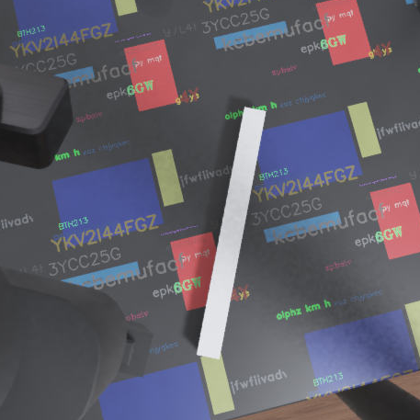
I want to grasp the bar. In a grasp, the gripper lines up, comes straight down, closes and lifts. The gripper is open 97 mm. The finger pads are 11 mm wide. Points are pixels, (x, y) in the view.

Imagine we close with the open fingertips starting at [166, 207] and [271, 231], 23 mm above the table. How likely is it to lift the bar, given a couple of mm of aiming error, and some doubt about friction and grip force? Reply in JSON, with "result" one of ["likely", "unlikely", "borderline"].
{"result": "borderline"}
